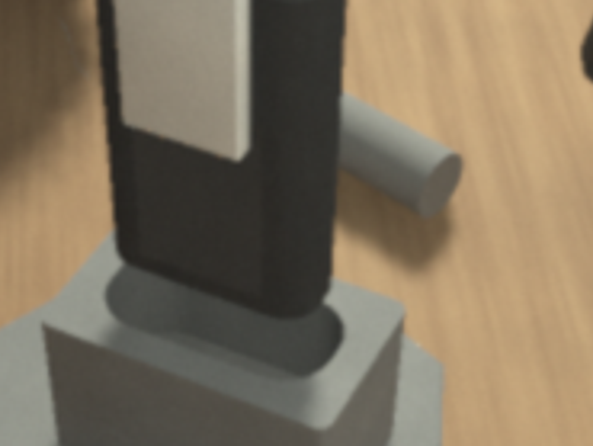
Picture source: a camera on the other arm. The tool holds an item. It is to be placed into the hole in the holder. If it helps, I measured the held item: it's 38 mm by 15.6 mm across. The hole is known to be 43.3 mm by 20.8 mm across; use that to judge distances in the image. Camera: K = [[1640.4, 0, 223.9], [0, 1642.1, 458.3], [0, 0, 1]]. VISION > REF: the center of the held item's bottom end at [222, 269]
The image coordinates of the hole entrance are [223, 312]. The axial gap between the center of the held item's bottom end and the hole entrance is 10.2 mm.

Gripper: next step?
It's lined up and straight, so slide it straight in.
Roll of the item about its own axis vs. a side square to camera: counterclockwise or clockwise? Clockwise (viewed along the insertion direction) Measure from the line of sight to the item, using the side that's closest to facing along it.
clockwise
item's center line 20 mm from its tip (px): [221, 176]
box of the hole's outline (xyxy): [105, 249, 344, 380]
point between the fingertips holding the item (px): [223, 94]
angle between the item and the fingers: 0°
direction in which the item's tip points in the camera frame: [0.01, 0.65, 0.76]
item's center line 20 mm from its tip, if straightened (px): [221, 176]
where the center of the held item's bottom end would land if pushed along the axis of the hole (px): [223, 312]
